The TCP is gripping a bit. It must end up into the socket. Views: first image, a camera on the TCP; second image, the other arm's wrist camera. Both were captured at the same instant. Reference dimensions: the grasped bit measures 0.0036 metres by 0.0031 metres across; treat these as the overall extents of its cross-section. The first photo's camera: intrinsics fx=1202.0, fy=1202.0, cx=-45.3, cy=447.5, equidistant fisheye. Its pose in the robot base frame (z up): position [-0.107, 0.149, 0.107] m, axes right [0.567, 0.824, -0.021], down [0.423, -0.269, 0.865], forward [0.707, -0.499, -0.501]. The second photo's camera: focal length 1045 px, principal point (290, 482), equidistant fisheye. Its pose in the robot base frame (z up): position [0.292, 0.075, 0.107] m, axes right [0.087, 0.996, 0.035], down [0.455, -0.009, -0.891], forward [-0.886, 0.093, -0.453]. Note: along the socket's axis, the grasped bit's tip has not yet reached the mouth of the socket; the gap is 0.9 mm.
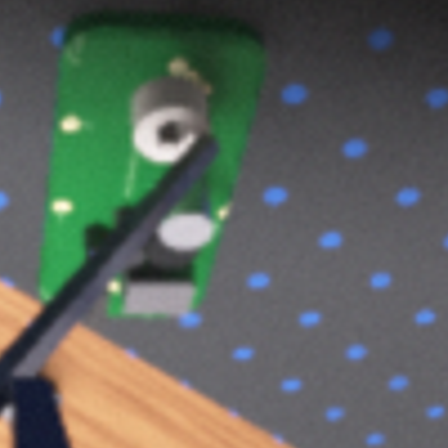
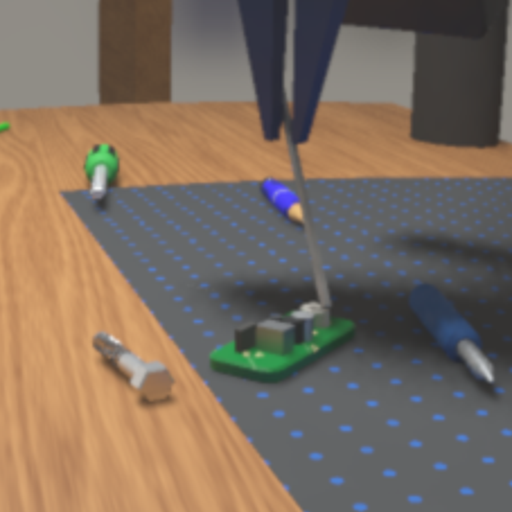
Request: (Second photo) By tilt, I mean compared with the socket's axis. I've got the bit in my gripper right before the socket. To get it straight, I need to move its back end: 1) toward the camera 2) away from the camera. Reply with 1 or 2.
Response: 1

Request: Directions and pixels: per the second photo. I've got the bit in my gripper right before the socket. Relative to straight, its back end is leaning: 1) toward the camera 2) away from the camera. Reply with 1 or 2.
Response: 2

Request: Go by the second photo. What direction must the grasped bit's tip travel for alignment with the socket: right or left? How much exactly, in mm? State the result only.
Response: Left, 3.3 mm

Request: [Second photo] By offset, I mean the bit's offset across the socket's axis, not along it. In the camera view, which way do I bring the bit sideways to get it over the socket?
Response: To the left

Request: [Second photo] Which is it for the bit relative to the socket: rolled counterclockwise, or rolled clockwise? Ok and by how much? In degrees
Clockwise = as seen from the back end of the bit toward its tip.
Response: Can't tell exactly from this view: probably between 21 degrees clockwise and 25 degrees counterclockwise. I'd look again from closer, or from another side.

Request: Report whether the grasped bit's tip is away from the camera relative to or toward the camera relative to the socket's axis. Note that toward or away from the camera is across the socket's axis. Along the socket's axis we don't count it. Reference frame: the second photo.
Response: Toward

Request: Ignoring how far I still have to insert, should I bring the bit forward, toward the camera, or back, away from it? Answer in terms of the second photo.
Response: I should bring it back.

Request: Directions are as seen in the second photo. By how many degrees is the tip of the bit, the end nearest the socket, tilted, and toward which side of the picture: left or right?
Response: 14° to the right

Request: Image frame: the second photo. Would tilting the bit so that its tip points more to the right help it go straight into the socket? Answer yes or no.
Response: no
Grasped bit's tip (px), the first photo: (207, 145)
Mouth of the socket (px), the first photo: (173, 135)
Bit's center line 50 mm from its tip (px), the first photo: (24, 356)
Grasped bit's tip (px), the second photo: (326, 307)
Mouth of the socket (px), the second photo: (315, 308)
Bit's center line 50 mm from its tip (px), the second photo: (295, 159)
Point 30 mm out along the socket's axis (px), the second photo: (319, 213)
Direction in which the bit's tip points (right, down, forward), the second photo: [0.19, 0.98, -0.08]
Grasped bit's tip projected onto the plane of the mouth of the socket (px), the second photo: (326, 310)
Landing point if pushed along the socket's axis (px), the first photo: (206, 140)

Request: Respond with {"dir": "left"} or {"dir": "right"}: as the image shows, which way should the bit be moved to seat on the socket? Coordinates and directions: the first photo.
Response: {"dir": "left"}

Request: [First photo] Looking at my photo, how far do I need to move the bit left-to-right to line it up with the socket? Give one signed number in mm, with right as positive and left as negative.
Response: -3.7 mm
